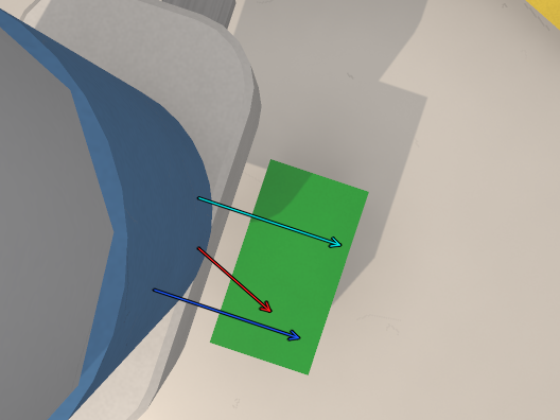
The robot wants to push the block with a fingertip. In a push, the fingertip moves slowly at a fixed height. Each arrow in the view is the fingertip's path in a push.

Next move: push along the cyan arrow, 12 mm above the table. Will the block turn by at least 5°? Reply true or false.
true

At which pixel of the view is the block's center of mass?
(289, 257)

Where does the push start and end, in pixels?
From (198, 198) to (339, 244)
